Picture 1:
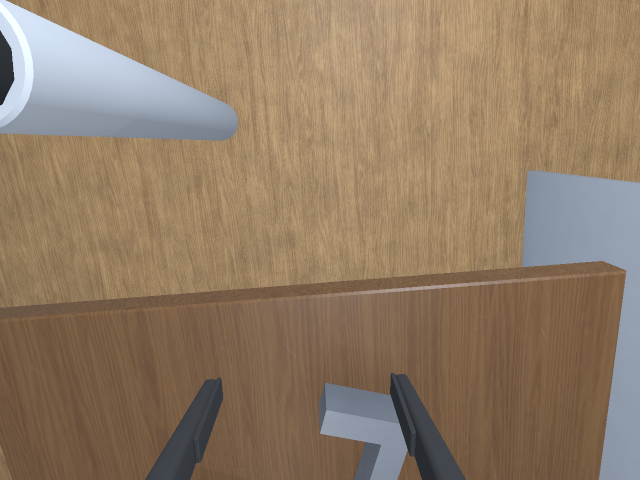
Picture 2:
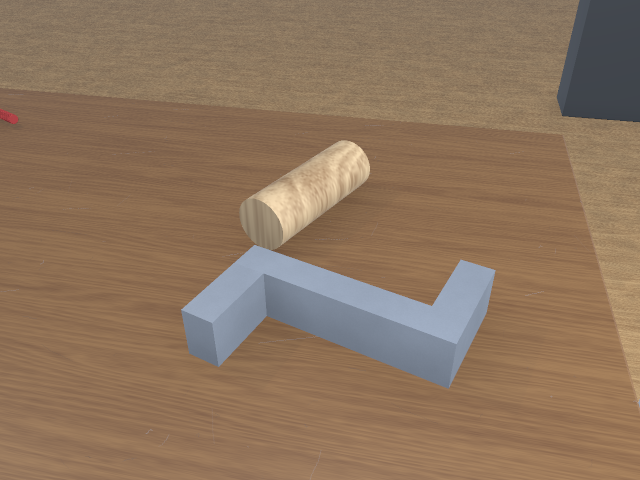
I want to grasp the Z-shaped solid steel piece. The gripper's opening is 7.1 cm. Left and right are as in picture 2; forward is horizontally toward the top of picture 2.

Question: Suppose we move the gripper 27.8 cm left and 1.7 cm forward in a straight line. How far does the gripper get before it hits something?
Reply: All the way
